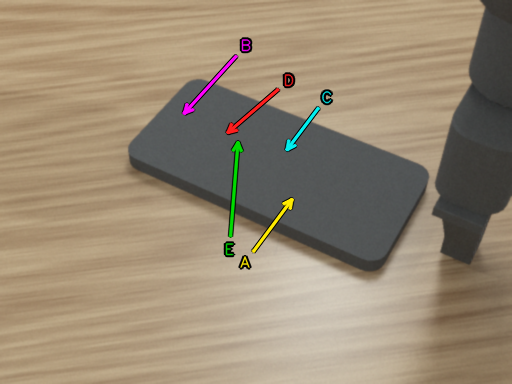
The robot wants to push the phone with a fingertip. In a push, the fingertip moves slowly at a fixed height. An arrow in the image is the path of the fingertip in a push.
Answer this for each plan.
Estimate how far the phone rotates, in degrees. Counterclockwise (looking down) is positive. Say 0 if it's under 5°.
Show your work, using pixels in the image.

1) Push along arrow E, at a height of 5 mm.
Center of mass: (276, 166)
Path: (230, 235) to (237, 142)
Looking along the push, its line passes 23 mm left of the center of mass.
Pushing on the left turns it clockwise.
Answer: -29
